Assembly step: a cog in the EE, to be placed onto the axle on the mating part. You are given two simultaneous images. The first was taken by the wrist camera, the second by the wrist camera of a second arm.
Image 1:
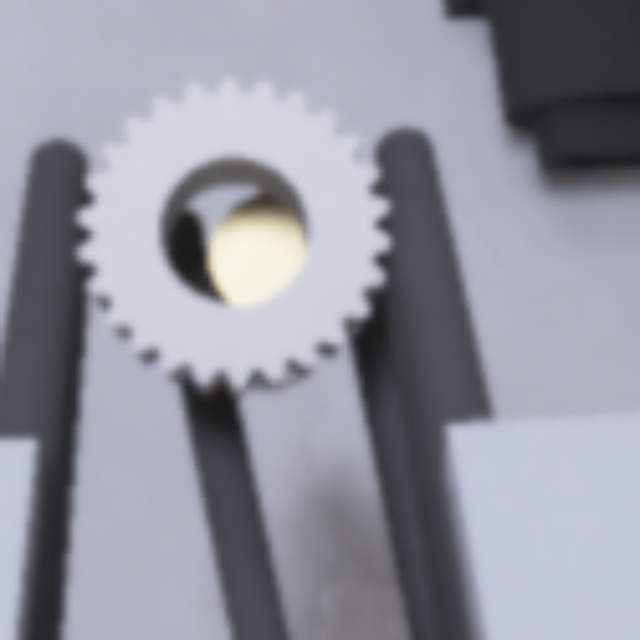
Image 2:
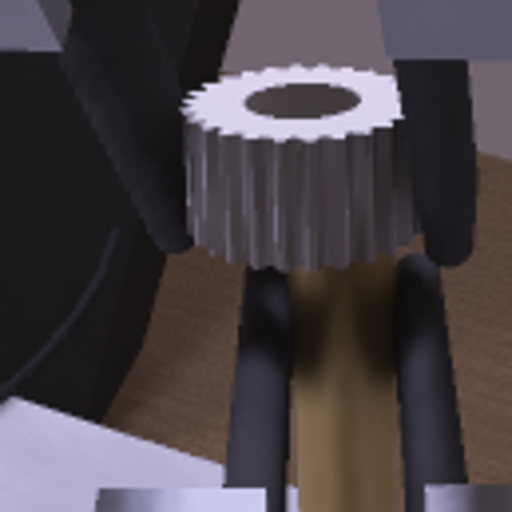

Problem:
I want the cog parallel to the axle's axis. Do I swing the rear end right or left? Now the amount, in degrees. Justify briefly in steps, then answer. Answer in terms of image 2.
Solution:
Leading end at (306, 222)
10 mm back along its center line: (303, 145)
If it were straight, that would be at (303, 145)
The difference has a component of 0.1 px left
At about 8.37 px/mm, that's 0.1 / 8.37 = 0.0 mm
Its rear end leans asin(0.0 / 10) = 0° that way
Answer: 0 deg
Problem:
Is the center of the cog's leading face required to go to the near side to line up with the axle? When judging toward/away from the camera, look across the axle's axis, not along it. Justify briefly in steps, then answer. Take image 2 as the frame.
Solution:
Leading end at (306, 222), axle at (340, 233)
Gap along the axis ≈ 1.2 mm
Pushed straight on, it lands at (306, 231)
Its miss has a component of 2.6 px to the far side
Scale that way ≈ 3.25 px/mm
Offset = 2.6 / 3.25 = 0.8 mm
Answer: Yes
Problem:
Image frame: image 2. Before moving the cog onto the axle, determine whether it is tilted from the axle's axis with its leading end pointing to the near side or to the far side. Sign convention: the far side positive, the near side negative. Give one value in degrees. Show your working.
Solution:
If it were straight, the cog would be seen about 67° from end-on
It's seen about 67° from end-on
Its rear end leans 67 - 67 = 0°
Answer: 0
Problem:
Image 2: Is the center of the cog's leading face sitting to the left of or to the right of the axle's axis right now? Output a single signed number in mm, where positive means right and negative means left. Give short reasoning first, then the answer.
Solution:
Leading end at (306, 222), axle at (340, 233)
Gap along the axis ≈ 1.2 mm
Pushed straight on, it lands at (306, 231)
Its miss has a component of 33.8 px left
Scale that way ≈ 8.2 px/mm
Offset = 33.8 / 8.2 = 4.1 mm
Answer: -4.1
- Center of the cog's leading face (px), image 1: (235, 253)
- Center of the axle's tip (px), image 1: (276, 254)
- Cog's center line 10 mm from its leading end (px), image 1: (234, 239)
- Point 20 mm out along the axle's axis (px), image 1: (280, 223)
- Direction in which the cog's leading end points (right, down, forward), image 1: [0.00, 0.28, 0.96]
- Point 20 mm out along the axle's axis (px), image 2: (336, 76)
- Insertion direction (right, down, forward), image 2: [0.02, 0.94, 0.33]
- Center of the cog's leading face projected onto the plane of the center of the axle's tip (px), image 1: (235, 255)
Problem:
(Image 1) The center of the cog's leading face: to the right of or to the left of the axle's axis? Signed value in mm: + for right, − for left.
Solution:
-4.2
